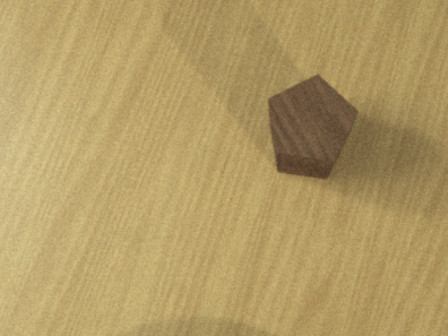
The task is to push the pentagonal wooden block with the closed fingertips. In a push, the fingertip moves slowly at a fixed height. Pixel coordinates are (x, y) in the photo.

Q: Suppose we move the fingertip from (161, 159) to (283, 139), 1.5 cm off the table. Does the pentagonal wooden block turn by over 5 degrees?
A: No
